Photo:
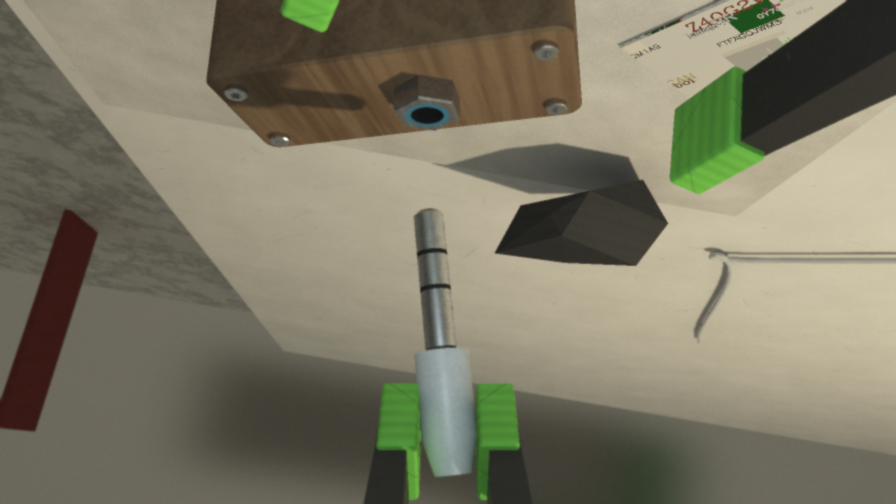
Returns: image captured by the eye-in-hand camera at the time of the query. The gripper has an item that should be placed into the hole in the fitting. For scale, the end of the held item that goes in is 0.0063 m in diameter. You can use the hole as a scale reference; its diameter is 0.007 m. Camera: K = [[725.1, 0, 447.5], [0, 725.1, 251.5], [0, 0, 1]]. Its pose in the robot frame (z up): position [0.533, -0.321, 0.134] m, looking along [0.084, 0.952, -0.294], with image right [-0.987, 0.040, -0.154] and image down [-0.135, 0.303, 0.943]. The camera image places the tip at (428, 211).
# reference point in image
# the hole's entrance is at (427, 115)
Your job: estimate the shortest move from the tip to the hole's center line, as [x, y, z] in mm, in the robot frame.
[-0.2, -8.2, -0.3]
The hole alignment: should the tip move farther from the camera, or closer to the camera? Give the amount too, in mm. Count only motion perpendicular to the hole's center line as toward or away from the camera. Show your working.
Tip at (428, 211), hole at (427, 115)
Gap along the axis ≈ 18.4 mm
Pushed straight in, it lands at (428, 134)
Its miss has a component of 18.9 px farther from the camera
Scale that way ≈ 2.31 px/mm
Offset = 18.9 / 2.31 = 8.2 mm
So: Closer, 8.2 mm
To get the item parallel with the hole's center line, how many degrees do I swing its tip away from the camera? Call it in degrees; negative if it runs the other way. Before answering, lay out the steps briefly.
If it were straight, the item would be seen about 67° from end-on
It's seen about 71° from end-on
Its tail end leans 71 - 67 = 4° farther from the camera, so its tip points closer to the camera
So: 4
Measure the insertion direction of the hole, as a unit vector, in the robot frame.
[0.16, 0.03, -0.99]
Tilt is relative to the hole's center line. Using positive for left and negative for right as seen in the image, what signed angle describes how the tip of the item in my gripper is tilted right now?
6°
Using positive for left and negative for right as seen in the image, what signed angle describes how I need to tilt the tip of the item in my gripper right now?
-6°
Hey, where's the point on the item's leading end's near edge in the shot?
(428, 208)
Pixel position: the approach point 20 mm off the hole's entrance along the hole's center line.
(426, 203)
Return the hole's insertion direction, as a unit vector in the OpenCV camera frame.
[0.00, -0.94, 0.33]
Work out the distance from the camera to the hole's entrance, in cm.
15.5 cm
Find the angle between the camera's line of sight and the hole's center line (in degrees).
60 degrees
